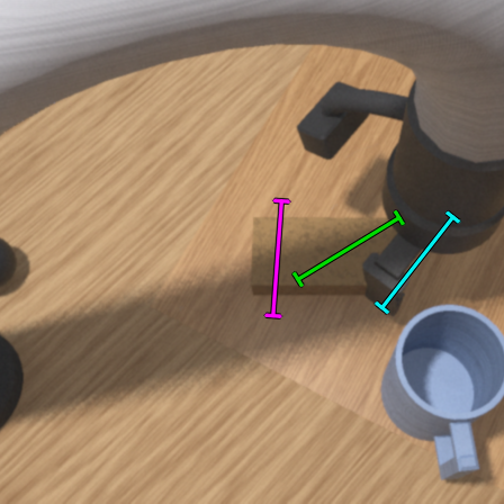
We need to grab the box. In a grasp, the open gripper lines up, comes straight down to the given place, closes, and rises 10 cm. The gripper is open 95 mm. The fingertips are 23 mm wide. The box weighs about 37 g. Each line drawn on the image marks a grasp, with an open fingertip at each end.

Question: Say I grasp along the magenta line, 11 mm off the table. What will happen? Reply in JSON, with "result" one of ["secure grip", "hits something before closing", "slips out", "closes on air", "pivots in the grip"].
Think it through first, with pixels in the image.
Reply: Open fingertips: [273, 315] and [281, 201]
Way in: clear.
The fingers overlap it by 12 mm from their tips.
Width at the pads: 56 mm
Once gripped, the pads press on it head-on.
Weight: about 37 g
Center of mass: [326, 256], 38 mm horizontally from the middle of where it's gripped
The pads can hold that.
Answer: {"result": "secure grip"}
